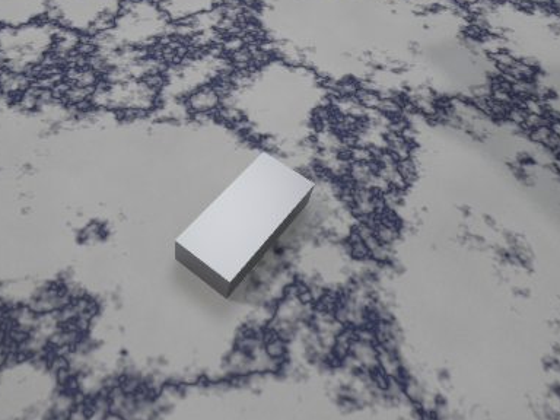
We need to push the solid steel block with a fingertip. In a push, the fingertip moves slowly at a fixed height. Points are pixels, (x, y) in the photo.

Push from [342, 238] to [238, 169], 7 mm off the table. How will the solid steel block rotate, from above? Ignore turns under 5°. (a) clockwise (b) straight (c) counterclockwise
c
